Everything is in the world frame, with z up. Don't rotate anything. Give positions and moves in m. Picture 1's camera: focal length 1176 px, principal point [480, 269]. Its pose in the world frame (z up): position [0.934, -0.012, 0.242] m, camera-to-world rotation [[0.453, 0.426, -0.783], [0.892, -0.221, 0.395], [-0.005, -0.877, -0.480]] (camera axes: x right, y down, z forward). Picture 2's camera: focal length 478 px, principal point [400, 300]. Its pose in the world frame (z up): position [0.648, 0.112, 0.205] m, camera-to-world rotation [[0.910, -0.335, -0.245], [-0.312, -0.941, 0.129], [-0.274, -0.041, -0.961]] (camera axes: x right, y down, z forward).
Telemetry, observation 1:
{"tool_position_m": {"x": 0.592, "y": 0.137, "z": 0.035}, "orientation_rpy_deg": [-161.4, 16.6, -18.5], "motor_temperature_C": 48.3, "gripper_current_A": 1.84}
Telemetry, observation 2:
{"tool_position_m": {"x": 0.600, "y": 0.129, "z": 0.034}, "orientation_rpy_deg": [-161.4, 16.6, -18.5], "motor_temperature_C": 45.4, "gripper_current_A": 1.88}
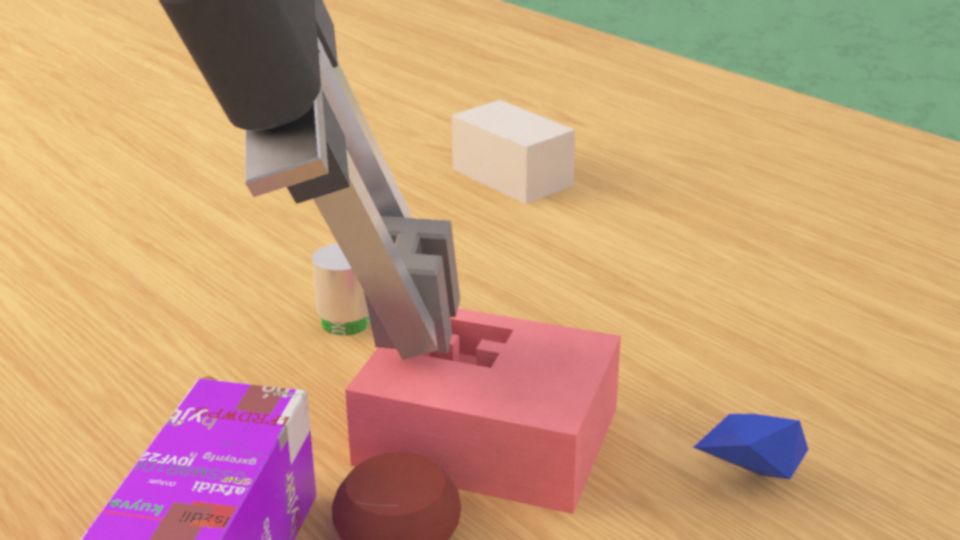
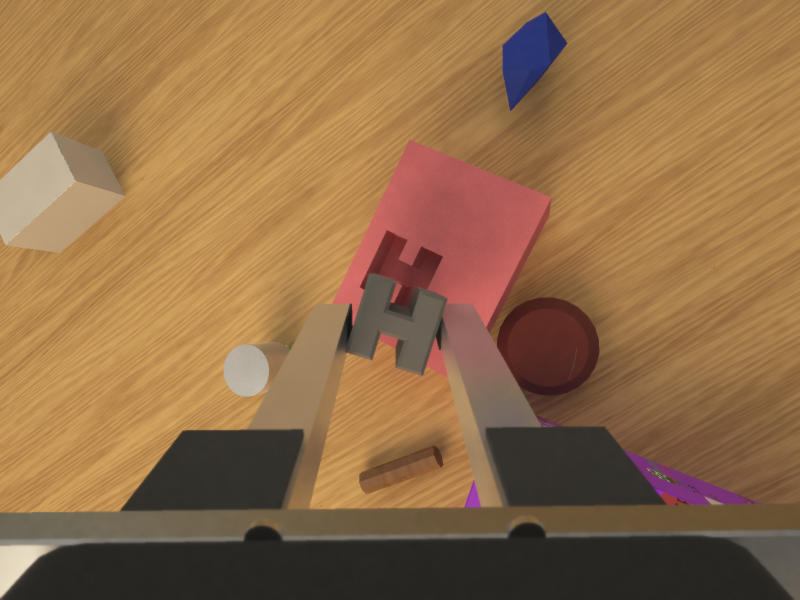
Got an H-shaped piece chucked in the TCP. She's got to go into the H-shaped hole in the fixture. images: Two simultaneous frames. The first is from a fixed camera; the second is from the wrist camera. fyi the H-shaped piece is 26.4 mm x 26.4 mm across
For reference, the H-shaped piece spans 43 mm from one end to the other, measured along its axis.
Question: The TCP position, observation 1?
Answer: {"x": 0.592, "y": 0.137, "z": 0.035}
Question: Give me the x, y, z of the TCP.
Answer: {"x": 0.600, "y": 0.129, "z": 0.034}
